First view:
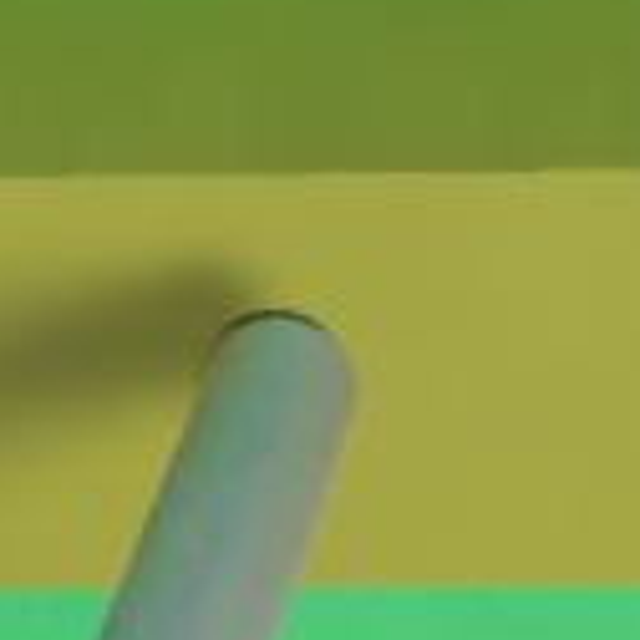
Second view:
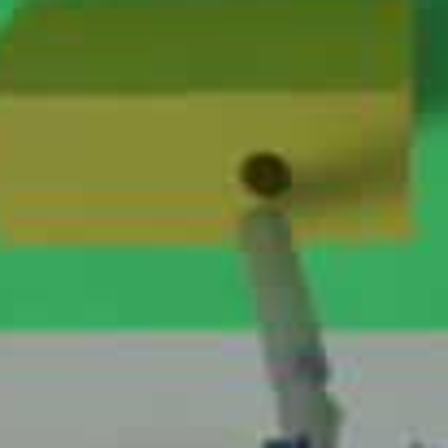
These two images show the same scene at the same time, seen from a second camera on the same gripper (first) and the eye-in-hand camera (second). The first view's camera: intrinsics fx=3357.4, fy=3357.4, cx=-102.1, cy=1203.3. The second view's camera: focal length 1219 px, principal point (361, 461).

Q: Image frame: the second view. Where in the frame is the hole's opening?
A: (266, 175)
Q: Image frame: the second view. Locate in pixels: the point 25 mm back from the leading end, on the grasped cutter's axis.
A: (283, 309)
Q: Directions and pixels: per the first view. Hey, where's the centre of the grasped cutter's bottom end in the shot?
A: (286, 378)
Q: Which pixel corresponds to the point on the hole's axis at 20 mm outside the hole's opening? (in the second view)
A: (251, 243)
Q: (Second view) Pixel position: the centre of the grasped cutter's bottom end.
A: (261, 225)
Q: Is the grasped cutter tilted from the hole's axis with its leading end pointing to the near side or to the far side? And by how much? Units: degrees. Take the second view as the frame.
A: 6° to the far side
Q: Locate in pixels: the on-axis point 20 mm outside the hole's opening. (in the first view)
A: (285, 571)
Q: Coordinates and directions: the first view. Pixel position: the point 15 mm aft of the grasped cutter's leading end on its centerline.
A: (226, 536)
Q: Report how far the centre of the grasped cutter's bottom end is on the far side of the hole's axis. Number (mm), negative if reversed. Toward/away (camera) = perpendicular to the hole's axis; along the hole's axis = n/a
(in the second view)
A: 4.1
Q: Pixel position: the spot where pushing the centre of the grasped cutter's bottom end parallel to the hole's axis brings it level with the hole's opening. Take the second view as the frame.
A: (266, 200)
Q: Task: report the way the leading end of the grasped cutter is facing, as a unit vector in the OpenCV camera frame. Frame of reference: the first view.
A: [0.27, -0.68, 0.68]
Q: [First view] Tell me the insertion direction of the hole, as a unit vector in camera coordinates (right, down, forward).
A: [0.05, -0.67, 0.74]
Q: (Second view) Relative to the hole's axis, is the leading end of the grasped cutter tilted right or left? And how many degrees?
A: 12° left
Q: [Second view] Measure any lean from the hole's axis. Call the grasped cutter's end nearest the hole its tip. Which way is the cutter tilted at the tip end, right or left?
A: Left
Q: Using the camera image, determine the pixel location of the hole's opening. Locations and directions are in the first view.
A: (271, 378)
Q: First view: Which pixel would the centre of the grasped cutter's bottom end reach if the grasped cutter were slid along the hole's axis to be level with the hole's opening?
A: (280, 308)
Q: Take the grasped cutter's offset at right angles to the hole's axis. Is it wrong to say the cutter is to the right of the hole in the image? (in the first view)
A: No
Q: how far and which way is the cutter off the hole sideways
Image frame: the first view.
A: 0.8 mm right
